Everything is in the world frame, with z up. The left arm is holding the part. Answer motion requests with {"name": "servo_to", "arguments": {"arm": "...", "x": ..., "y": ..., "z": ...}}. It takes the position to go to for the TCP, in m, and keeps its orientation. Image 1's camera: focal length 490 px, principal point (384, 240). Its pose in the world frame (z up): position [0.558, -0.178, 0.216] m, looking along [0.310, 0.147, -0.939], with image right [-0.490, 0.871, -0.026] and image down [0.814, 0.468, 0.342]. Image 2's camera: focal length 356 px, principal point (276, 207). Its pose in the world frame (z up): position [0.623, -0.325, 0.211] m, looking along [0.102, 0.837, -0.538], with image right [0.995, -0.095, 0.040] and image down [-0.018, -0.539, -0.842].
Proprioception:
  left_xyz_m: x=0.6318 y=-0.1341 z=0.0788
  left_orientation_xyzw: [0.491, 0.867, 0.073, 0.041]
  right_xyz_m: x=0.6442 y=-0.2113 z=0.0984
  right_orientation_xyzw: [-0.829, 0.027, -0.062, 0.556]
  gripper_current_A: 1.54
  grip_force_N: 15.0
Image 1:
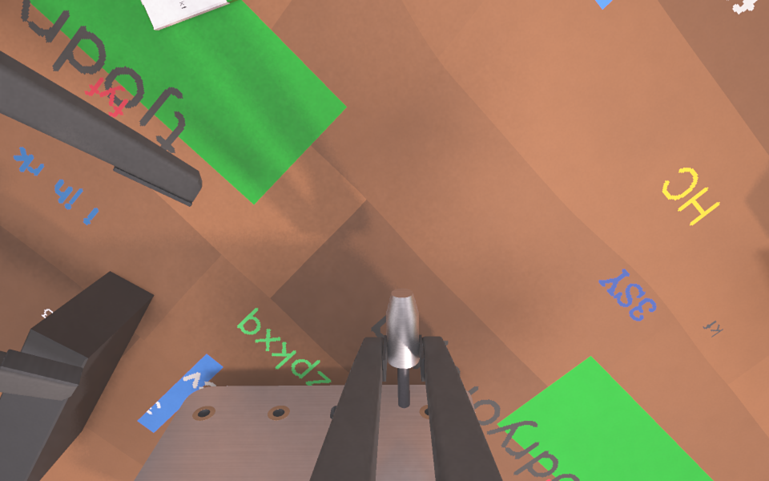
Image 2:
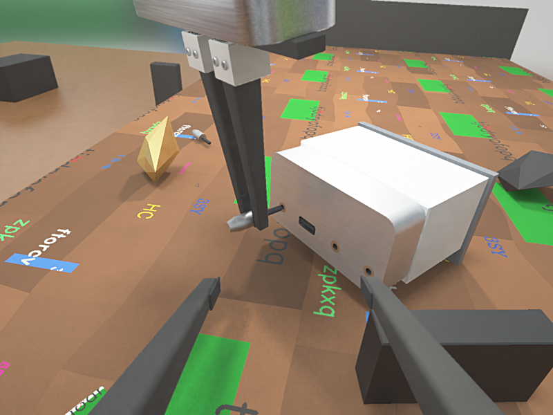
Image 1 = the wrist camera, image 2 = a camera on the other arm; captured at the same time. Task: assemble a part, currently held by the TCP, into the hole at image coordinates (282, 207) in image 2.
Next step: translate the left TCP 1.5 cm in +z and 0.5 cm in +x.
{"name": "servo_to", "arguments": {"arm": "left", "x": 0.6368, "y": -0.1341, "z": 0.0938}}
